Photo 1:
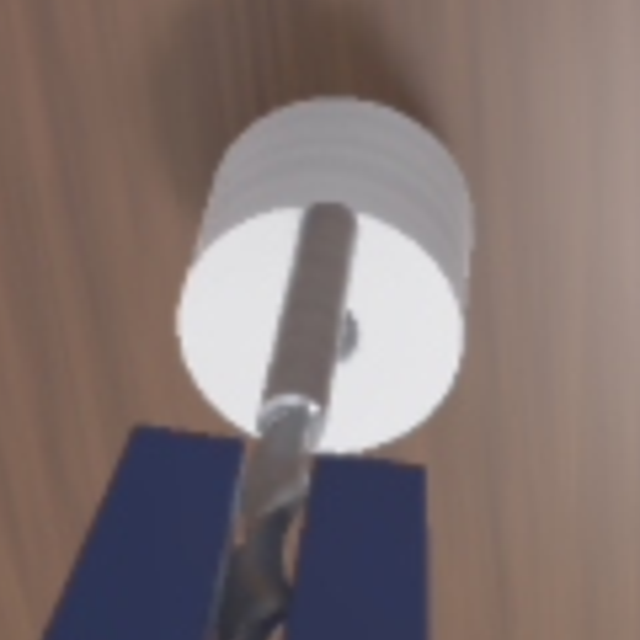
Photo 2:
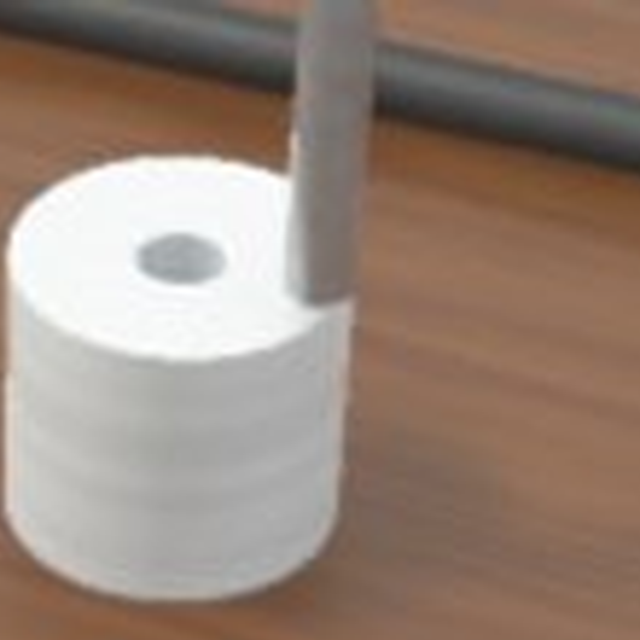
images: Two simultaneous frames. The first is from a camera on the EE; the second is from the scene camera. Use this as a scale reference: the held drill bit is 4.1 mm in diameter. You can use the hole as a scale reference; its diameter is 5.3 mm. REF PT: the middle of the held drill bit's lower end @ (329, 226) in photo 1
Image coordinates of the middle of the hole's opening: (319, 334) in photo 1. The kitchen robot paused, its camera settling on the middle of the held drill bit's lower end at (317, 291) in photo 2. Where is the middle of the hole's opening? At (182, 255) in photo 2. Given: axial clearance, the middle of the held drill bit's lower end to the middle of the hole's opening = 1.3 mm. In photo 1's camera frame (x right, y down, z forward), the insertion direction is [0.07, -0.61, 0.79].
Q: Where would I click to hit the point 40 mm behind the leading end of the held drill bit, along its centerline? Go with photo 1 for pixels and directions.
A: (258, 589)
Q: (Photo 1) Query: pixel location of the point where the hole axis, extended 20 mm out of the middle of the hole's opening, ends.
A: (289, 502)
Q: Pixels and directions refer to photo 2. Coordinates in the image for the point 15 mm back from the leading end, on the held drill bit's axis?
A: (337, 47)
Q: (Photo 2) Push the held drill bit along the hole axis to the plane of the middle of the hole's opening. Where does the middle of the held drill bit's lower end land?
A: (315, 312)
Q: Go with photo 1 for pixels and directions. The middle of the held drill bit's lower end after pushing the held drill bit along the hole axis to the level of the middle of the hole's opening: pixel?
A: (331, 217)
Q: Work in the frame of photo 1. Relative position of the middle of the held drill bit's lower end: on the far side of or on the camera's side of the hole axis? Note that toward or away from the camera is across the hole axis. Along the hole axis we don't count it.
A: Camera's side
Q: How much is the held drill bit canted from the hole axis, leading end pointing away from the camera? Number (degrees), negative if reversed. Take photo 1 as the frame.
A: 1
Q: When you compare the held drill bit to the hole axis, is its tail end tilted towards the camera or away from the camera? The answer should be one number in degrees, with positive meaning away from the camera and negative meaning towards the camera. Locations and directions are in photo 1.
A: -1
